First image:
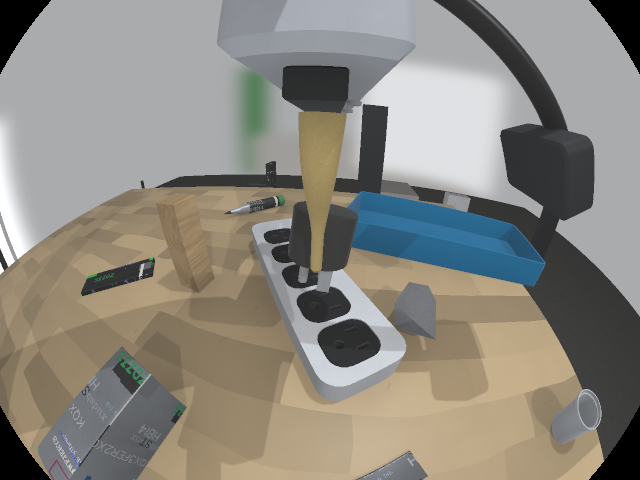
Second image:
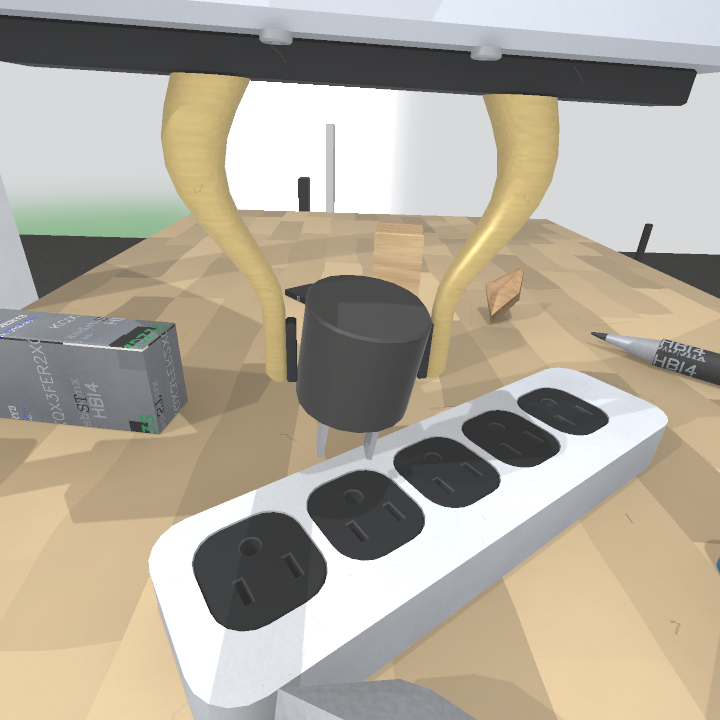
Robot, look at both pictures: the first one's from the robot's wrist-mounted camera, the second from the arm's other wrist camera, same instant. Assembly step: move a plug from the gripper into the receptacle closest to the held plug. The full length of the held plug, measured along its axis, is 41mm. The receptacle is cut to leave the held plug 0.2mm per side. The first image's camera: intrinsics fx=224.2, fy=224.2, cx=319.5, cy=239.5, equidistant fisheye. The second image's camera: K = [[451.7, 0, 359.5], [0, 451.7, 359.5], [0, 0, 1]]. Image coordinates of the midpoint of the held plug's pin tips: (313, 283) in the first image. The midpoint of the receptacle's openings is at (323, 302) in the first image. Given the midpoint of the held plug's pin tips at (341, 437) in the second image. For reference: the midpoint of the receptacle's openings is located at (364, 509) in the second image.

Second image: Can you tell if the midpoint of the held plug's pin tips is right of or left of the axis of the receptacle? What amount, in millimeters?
7.2 mm left
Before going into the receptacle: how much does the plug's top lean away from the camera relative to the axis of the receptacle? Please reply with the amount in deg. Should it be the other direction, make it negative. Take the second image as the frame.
-6
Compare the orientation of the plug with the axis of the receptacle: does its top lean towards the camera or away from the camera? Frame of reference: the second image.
Towards
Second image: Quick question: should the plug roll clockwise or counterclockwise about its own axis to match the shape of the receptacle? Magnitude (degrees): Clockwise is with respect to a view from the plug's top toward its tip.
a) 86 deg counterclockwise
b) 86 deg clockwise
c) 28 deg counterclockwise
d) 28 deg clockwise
c
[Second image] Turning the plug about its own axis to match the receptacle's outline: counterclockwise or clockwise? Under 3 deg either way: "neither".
Counterclockwise
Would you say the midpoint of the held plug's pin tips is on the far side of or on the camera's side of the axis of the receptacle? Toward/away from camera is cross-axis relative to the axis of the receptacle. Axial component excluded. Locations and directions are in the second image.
Far side
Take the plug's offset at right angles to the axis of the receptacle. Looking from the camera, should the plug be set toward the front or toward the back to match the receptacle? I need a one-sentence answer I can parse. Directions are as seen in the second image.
It should be set toward the front.
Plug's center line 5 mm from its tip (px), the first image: (314, 275)
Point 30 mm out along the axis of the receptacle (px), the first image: (325, 263)
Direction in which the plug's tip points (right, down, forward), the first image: [-0.16, 0.91, 0.37]
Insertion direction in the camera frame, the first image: [-0.03, 0.87, 0.48]
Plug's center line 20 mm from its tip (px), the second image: (353, 378)
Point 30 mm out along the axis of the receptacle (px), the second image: (369, 421)
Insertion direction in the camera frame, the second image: [-0.04, 0.89, 0.46]
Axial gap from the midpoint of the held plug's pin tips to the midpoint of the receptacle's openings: 21.1 mm
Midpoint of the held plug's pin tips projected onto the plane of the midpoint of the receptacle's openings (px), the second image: (340, 495)
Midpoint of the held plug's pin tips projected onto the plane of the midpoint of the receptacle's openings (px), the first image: (312, 309)
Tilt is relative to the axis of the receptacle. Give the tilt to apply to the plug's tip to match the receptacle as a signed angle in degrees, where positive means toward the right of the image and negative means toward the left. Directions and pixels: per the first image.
+8°
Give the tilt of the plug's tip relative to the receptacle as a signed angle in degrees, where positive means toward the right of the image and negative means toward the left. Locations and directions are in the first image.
-8°
